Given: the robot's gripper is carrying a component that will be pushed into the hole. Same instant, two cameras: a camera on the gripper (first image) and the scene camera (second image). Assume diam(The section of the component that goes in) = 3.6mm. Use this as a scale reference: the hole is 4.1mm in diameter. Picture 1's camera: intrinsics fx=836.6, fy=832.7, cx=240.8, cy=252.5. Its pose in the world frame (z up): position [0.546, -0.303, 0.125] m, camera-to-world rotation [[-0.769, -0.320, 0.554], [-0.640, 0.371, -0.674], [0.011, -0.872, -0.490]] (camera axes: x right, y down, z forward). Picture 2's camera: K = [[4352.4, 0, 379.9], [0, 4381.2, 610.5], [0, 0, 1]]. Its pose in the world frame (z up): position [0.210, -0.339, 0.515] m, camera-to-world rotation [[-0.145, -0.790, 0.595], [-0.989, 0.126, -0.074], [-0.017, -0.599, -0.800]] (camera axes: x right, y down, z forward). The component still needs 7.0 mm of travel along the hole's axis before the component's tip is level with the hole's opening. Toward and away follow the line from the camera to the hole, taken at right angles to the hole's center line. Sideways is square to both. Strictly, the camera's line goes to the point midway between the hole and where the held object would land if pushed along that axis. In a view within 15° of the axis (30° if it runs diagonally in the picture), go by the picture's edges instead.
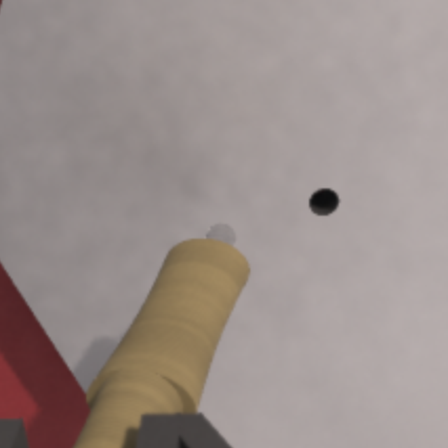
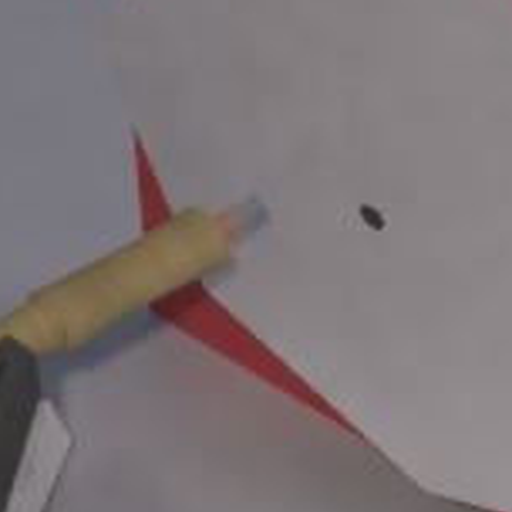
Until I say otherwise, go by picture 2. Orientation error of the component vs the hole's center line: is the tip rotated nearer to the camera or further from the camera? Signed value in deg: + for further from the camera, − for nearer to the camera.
-6
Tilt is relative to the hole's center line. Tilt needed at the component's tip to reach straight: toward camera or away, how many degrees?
Away, 6°
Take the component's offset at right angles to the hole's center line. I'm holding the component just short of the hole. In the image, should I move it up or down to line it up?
down
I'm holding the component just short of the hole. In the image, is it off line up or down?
up
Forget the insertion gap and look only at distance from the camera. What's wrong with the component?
Too far from the camera.
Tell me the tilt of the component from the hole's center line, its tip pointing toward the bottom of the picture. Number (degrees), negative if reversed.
14
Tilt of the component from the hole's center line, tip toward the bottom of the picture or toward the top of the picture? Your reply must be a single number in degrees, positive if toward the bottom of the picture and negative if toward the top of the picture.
14
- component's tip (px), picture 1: x=222, y=235
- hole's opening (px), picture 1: x=324, y=202
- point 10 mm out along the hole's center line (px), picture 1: x=337, y=237
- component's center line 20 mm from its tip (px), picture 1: x=182, y=318
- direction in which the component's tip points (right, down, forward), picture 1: [0.19, -0.45, 0.87]
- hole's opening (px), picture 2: x=372, y=217
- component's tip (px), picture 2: x=259, y=207
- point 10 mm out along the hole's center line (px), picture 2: x=326, y=262
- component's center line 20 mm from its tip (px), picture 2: x=139, y=273
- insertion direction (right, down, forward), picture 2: [0.61, -0.64, 0.47]
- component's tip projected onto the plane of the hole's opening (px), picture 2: x=291, y=176
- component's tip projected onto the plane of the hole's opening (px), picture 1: x=219, y=210
